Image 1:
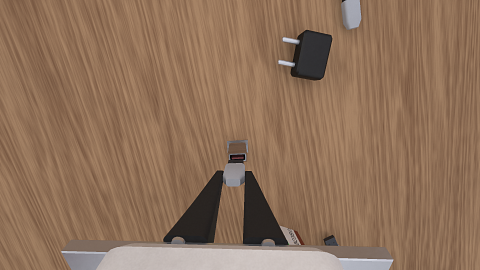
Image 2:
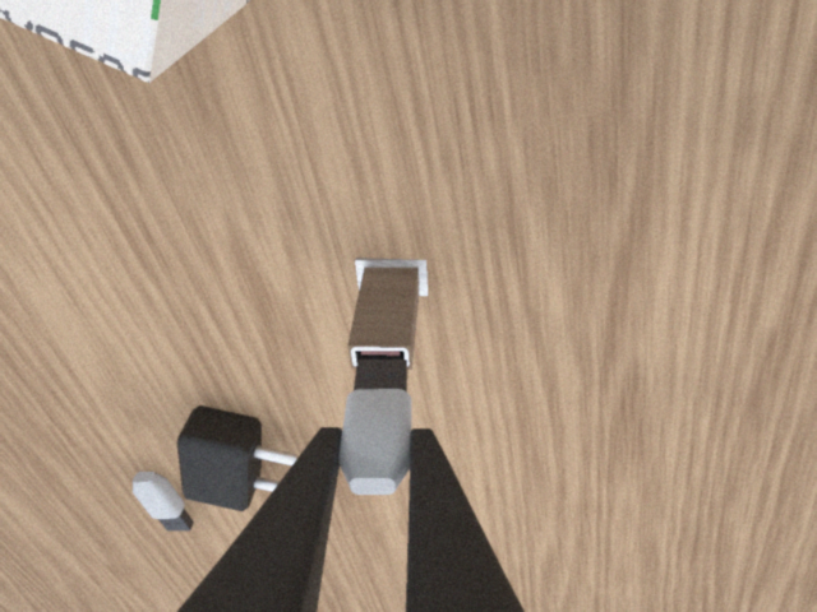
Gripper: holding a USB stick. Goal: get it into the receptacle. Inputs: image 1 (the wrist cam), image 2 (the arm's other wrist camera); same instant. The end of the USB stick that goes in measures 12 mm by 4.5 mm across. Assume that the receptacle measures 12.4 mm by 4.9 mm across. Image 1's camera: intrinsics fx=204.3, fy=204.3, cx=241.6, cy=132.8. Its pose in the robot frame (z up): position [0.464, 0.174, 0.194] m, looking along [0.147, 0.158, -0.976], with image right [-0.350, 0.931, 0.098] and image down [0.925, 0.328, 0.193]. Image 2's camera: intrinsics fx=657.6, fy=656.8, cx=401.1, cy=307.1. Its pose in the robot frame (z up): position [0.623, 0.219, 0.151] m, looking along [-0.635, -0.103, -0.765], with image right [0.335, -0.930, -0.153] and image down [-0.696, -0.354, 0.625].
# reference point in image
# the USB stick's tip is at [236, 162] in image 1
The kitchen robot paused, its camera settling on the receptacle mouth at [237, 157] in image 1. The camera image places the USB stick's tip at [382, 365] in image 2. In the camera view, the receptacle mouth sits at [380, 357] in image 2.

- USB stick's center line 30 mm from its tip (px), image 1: [233, 178]
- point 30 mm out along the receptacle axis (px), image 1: [237, 171]
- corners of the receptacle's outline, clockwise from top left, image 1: [229, 154], [245, 154], [245, 159], [230, 160]
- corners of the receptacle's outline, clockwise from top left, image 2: [354, 350], [404, 350], [405, 364], [356, 364]
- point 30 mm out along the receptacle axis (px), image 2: [365, 453]
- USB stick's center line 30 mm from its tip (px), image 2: [374, 465]
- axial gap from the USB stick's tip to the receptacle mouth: 5.4 mm
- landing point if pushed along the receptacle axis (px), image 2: [384, 350]
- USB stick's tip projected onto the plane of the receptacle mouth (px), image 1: [236, 160]

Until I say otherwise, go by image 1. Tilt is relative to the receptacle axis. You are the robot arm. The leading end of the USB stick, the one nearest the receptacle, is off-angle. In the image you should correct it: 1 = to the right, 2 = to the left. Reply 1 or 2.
2

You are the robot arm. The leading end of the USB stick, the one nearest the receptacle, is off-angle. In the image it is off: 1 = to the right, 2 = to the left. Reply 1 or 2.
1

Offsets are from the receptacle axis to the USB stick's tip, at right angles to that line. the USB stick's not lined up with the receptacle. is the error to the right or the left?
to the left

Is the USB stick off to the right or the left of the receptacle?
It's off to the left.

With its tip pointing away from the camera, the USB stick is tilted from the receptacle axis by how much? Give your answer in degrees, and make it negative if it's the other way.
-1

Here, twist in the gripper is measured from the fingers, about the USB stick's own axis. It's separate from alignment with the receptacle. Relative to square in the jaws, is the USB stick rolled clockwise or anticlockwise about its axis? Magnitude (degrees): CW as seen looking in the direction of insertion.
anticlockwise, 2°

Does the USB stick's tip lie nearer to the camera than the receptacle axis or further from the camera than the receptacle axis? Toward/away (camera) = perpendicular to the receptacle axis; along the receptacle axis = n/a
further

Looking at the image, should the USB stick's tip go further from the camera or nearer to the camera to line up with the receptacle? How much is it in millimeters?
nearer, 2.4 mm

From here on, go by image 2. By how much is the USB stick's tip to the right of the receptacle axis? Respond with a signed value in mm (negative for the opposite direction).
0.9

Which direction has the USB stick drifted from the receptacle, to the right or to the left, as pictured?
It has drifted to the right.

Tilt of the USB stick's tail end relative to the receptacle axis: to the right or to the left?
right

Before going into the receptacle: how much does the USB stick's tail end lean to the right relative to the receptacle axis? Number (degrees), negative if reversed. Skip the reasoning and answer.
2
